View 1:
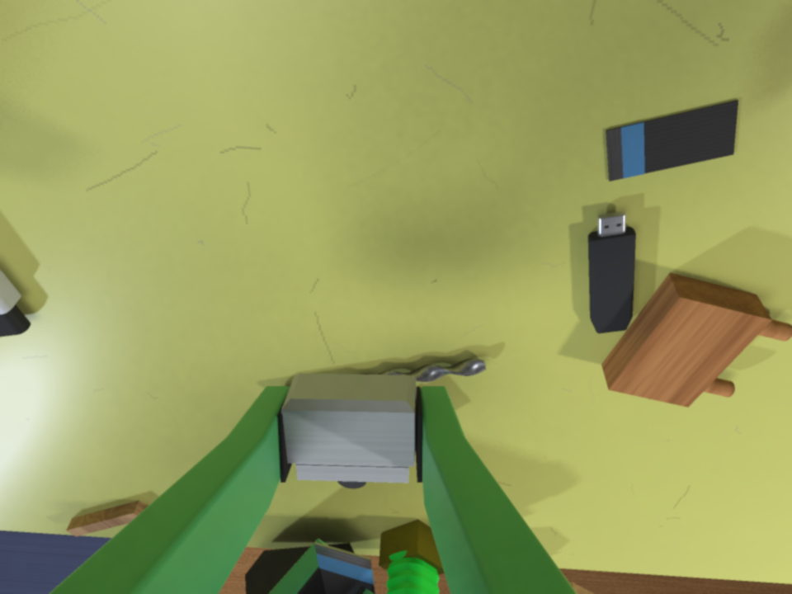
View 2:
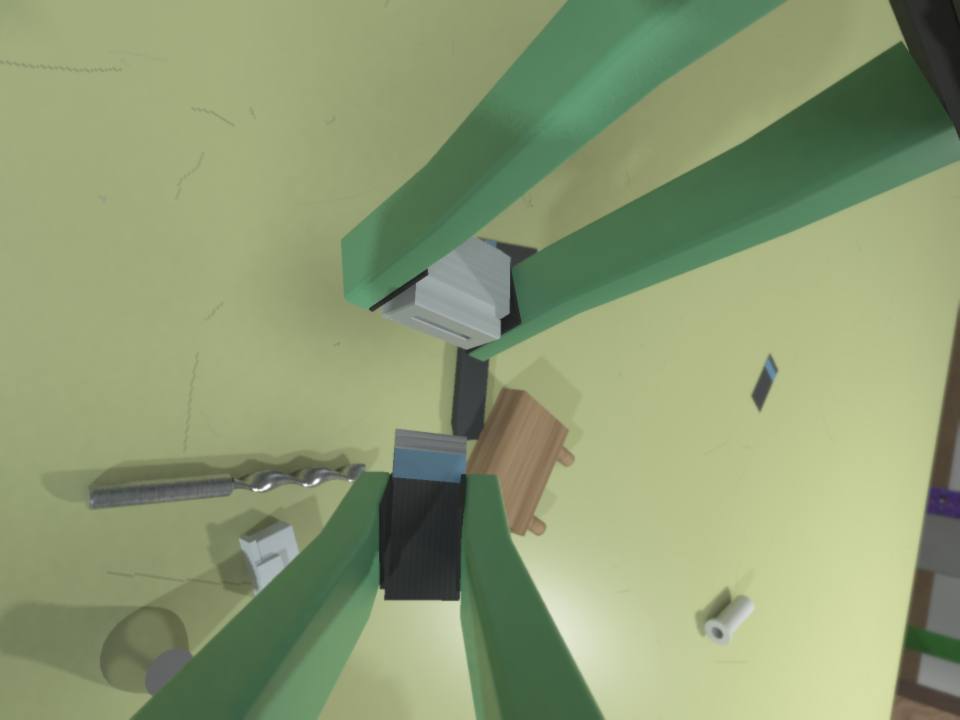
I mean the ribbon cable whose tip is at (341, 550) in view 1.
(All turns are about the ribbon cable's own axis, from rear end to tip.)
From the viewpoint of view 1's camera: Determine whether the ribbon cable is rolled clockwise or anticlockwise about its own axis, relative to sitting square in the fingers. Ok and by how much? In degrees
anticlockwise, 28 degrees
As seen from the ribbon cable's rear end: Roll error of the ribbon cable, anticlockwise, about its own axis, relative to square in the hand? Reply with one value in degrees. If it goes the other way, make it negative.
-28
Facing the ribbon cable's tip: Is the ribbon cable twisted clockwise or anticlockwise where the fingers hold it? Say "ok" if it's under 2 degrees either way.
anticlockwise
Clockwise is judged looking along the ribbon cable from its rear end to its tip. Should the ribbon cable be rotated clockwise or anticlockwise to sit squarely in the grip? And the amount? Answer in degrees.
anticlockwise, 28 degrees
